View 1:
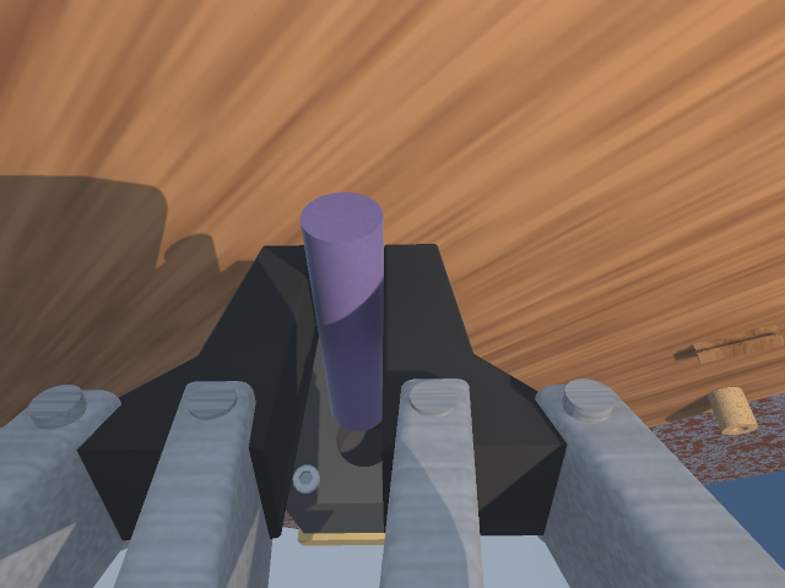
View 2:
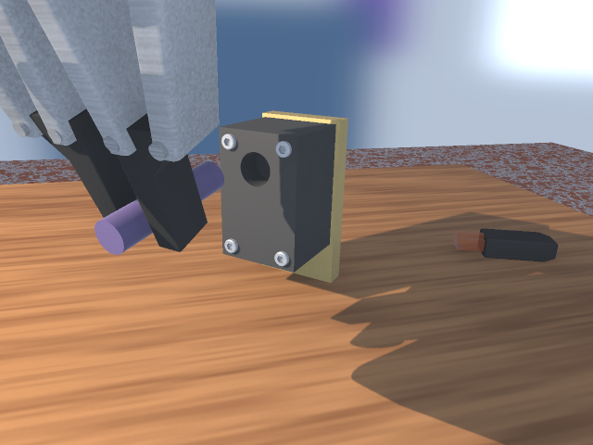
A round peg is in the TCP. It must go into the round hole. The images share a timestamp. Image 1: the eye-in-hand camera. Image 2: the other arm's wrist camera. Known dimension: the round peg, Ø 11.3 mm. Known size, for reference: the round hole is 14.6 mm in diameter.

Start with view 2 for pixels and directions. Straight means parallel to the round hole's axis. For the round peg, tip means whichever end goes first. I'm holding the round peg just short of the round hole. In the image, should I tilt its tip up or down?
Down

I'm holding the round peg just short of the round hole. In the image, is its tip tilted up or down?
Up

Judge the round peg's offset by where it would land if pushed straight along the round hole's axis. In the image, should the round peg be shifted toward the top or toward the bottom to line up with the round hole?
Toward the bottom

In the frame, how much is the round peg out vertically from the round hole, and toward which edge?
3.3 mm, toward the top edge

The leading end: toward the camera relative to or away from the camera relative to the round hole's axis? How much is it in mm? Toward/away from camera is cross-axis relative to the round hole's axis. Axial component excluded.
1.3 mm toward

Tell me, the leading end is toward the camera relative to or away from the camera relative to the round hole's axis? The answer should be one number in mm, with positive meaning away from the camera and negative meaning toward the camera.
-1.3

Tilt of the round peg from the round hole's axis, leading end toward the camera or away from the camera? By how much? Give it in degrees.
4 degrees toward
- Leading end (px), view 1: (358, 406)
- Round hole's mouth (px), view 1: (365, 437)
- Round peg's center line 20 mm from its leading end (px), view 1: (353, 344)
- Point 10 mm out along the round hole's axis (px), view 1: (363, 423)
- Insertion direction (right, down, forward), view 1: [0.00, 0.58, 0.82]
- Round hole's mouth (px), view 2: (255, 169)
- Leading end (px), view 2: (211, 175)
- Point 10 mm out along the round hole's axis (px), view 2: (241, 174)
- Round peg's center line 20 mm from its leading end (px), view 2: (174, 198)
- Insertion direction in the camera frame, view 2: [0.48, -0.30, 0.83]
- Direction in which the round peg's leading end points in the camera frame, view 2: [0.48, -0.45, 0.76]
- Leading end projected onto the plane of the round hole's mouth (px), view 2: (254, 161)
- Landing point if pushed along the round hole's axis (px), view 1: (365, 451)

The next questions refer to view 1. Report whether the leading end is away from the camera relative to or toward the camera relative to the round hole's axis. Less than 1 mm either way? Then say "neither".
Toward

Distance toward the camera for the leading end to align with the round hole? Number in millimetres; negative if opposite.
-3.5
